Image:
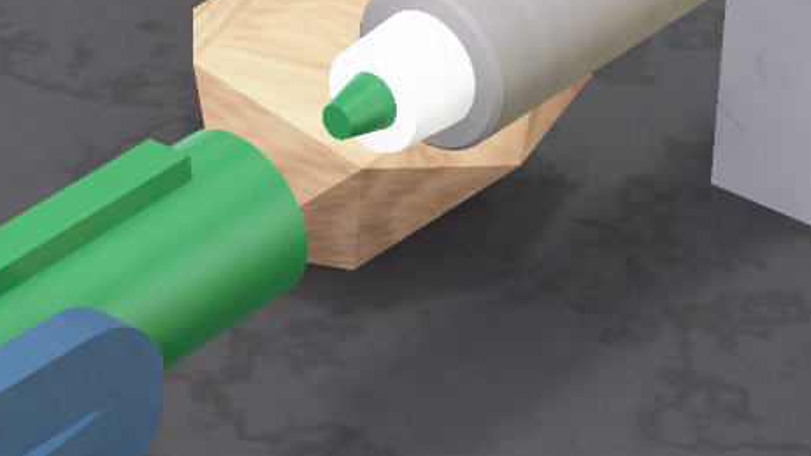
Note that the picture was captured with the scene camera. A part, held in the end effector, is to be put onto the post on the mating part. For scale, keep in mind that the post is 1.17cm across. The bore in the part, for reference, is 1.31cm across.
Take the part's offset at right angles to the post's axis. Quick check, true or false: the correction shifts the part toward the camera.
True

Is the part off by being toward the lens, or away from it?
Away from the lens, 5.0 mm.

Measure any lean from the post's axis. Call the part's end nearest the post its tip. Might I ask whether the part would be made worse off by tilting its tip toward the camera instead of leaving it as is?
Yes

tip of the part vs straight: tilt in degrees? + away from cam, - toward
-3°
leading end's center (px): (242, 210)
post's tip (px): (336, 122)
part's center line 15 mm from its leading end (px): (125, 283)
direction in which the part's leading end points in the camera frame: [0.72, -0.44, 0.54]
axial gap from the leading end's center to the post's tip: 10.7 mm
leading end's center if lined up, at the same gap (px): (258, 169)
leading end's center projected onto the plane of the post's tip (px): (319, 163)
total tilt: 3°
